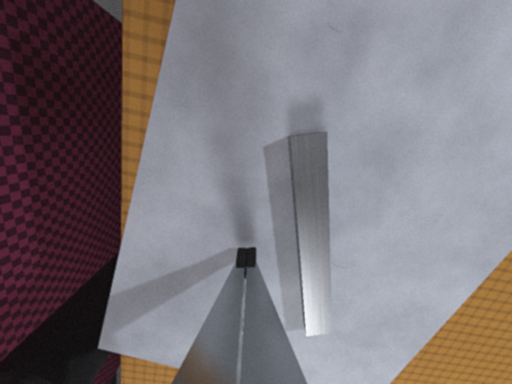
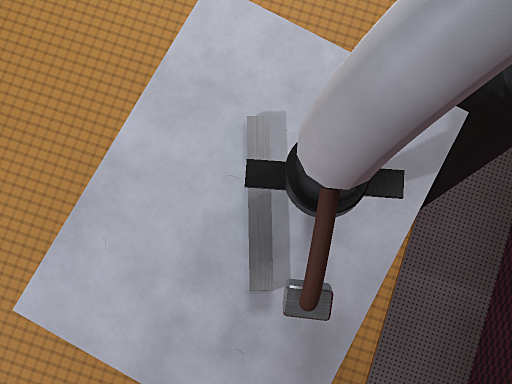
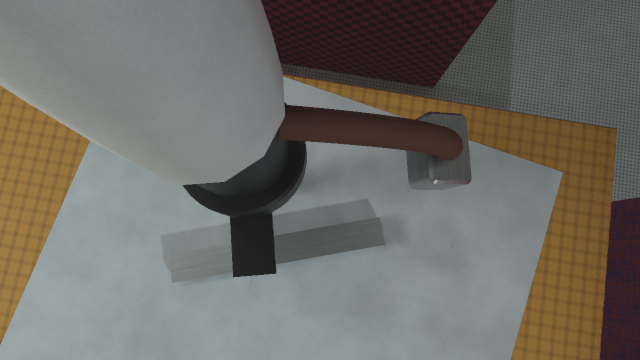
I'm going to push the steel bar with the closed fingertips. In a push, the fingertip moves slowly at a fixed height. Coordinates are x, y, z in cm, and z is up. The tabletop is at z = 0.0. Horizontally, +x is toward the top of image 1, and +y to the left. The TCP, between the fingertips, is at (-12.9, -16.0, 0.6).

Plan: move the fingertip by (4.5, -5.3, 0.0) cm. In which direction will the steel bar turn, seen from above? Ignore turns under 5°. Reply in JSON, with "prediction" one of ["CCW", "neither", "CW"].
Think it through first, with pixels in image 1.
The push goes from (247, 252) to (318, 199).
In image 1, it goes mostly right.
The center of mass is at (312, 247).
The push's line passes above the center of mass.
Pushing right, above the center of mass, turns it clockwise.
Answer: {"prediction": "CW"}
